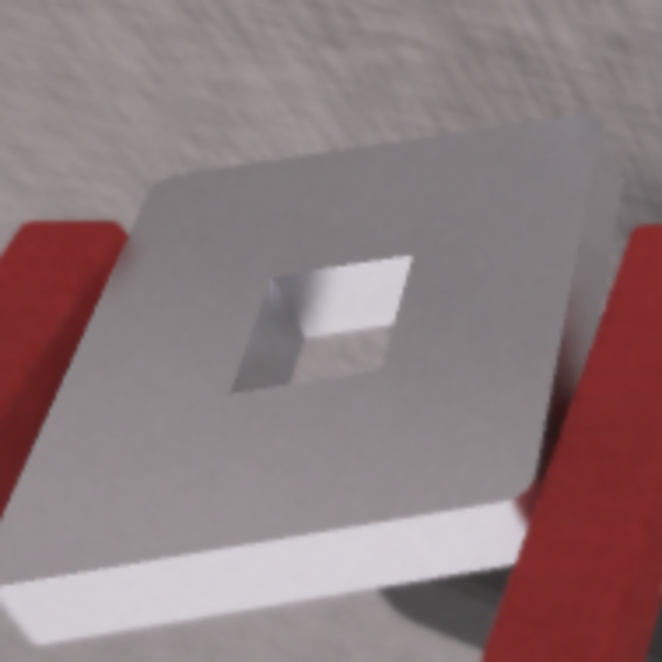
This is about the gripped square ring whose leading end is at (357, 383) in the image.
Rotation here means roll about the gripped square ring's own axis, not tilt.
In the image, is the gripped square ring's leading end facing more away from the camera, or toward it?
Away
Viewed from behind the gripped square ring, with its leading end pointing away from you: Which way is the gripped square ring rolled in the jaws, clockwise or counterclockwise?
Counterclockwise
